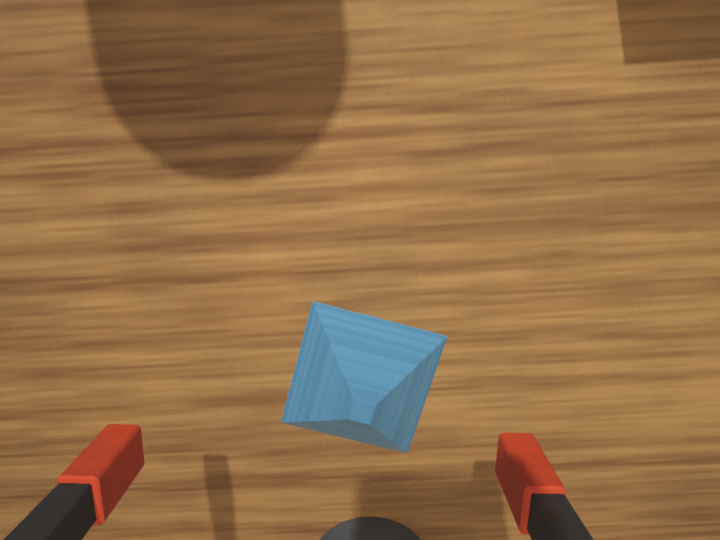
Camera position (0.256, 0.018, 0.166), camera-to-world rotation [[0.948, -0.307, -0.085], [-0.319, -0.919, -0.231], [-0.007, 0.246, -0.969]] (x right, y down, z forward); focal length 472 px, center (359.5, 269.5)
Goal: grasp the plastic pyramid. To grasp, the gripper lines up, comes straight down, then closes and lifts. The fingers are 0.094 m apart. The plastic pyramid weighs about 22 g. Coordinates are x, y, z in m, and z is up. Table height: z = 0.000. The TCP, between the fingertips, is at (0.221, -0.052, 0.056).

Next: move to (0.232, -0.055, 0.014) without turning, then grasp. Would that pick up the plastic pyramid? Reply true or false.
false
